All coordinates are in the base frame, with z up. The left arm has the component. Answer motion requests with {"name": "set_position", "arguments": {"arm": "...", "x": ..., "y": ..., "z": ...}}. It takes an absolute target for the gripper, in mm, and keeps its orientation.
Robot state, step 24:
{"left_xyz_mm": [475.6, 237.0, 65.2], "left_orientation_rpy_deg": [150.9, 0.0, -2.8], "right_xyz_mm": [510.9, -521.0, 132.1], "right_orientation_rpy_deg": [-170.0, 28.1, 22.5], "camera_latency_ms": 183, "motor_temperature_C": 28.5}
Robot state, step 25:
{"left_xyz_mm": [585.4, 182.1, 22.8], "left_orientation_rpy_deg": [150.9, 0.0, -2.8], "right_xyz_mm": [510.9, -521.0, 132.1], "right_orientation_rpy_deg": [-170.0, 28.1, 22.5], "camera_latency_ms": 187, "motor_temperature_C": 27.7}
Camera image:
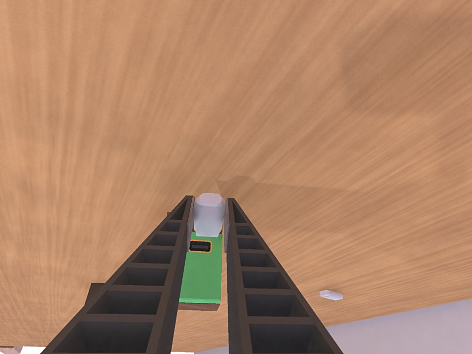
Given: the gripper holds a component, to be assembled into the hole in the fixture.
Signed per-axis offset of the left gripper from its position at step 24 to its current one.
[109.8, -54.9, -42.4]
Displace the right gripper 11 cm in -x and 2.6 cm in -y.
{"name": "set_position", "arguments": {"arm": "right", "x": 400.9, "y": -547.0, "z": 132.1}}
